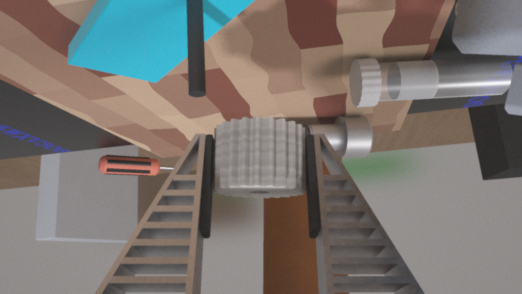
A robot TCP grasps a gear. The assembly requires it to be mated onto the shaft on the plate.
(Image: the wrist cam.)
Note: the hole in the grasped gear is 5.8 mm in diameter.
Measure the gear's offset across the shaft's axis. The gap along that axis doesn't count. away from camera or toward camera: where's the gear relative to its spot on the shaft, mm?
toward camera, 6.4 mm
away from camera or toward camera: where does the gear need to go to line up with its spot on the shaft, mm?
away from camera, 6.4 mm
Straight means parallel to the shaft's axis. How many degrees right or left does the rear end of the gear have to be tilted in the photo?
4° right.
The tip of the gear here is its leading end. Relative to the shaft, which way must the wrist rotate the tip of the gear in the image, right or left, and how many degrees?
Left, 4 degrees
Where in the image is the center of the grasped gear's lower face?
[259, 130]
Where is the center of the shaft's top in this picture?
[197, 94]
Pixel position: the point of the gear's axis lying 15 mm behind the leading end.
[259, 180]
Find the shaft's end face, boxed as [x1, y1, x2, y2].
[188, 90, 206, 97]
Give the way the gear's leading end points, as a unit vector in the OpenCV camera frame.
[0.01, -0.97, 0.25]
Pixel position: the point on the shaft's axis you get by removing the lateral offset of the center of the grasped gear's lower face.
[198, 139]
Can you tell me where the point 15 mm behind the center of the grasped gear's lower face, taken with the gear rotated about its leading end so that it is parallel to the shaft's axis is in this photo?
[263, 180]
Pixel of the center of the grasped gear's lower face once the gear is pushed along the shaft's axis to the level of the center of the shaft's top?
[256, 83]
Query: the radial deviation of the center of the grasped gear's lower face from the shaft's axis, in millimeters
19.9 mm
